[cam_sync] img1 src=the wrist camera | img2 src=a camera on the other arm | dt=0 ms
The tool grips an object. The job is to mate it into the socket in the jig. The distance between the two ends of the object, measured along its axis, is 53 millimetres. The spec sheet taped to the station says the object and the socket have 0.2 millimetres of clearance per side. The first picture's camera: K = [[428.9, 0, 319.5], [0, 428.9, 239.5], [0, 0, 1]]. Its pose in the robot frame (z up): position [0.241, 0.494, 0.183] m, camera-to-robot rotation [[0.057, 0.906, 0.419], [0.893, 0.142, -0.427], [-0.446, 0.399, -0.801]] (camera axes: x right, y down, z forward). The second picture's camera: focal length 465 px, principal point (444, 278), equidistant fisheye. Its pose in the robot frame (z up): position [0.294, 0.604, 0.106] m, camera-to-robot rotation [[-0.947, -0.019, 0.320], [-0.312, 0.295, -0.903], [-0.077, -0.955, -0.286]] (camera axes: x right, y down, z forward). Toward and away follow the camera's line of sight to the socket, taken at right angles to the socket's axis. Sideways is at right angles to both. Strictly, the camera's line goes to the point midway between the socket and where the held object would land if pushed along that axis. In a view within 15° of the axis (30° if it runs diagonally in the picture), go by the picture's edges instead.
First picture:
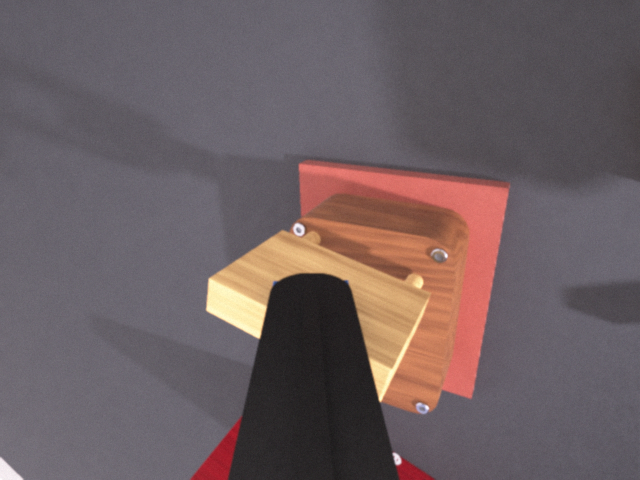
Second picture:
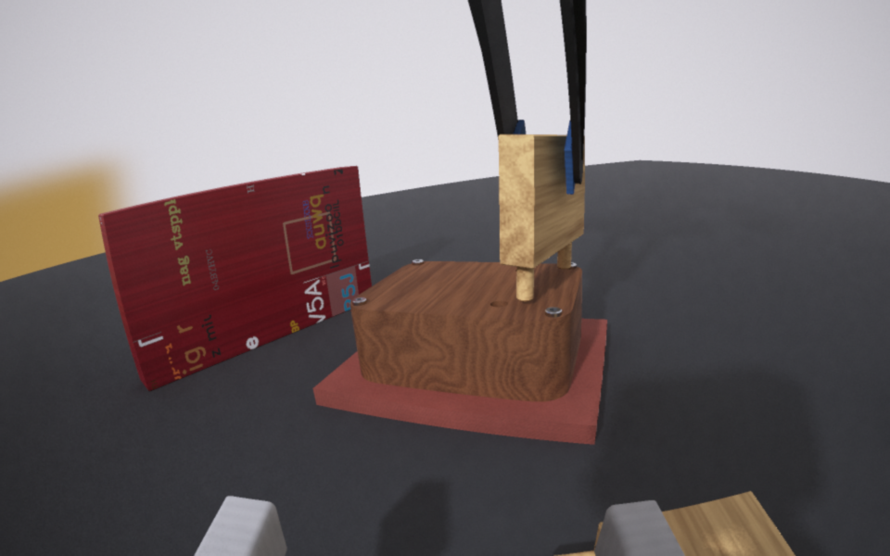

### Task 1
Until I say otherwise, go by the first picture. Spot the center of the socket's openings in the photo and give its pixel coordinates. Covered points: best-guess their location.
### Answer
(362, 286)

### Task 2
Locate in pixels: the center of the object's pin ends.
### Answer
(362, 258)

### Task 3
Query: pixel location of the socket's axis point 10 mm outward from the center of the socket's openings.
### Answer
(352, 299)

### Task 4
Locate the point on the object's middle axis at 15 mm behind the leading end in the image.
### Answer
(346, 275)

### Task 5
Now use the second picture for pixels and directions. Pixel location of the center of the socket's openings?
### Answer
(512, 285)

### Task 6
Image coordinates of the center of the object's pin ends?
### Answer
(546, 281)

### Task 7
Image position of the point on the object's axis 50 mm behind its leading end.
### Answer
(548, 142)

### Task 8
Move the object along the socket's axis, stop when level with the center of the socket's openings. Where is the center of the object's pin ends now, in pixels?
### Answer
(546, 287)

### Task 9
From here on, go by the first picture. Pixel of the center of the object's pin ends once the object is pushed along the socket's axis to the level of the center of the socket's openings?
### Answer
(364, 255)

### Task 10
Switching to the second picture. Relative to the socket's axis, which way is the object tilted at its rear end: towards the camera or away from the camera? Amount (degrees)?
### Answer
towards, 1°

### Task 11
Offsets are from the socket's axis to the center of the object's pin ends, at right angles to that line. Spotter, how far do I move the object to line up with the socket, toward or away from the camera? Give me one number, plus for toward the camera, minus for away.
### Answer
-3 mm

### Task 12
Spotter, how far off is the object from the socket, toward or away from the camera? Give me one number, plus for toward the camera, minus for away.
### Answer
+3 mm

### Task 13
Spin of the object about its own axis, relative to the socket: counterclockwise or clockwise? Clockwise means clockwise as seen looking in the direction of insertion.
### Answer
clockwise

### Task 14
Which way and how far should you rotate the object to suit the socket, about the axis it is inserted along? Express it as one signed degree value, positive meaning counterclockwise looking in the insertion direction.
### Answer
+12°

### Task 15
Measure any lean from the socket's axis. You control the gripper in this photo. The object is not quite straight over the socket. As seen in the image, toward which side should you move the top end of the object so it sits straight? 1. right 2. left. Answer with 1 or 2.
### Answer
2

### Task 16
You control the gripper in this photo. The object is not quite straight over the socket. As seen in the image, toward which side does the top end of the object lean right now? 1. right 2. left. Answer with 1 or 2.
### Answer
1

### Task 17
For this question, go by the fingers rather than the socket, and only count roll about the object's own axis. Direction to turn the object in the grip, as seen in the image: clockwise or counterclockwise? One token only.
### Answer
counterclockwise

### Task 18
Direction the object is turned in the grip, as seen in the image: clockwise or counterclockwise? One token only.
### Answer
clockwise

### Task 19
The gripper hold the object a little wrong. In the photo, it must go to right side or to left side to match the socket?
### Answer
Left side

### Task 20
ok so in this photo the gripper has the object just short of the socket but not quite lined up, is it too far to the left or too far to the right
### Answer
too far to the right
